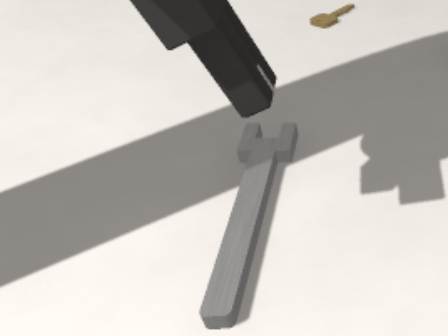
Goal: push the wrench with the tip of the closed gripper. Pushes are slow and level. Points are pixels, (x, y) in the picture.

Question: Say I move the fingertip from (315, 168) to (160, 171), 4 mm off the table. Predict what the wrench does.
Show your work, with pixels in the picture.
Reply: In the picture, it goes mostly left.
The center of mass is at (251, 200).
The push's line passes above the center of mass.
Pushing left, above the center of mass, turns it counterclockwise.
Answer: It slides, and turns counterclockwise by about 45° (seen from above).
